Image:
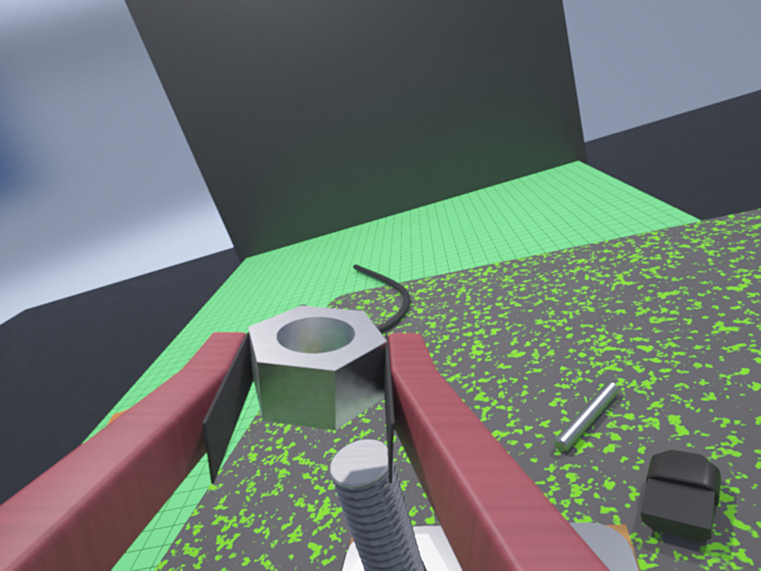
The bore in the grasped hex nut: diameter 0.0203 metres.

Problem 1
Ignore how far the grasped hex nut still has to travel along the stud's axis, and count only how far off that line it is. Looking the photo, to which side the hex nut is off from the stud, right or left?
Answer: Left
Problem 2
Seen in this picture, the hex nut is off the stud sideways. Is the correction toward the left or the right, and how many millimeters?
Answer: Toward the right, 5.0 mm
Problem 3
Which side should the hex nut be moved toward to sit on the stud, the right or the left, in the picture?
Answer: right
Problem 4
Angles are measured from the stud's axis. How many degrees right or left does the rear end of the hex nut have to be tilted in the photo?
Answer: 14° left.
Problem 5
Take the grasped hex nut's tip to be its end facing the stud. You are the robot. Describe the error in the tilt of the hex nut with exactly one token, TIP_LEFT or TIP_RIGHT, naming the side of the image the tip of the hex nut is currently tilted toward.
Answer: TIP_LEFT
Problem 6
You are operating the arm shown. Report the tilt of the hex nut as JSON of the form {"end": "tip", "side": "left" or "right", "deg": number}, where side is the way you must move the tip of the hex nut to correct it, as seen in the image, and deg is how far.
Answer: {"end": "tip", "side": "right", "deg": 14}
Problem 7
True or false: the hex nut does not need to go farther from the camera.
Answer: False
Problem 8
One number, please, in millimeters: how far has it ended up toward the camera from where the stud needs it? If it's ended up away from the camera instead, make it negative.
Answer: +2.1 mm
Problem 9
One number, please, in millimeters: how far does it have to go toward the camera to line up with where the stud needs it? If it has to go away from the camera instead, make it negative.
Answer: -2.1 mm
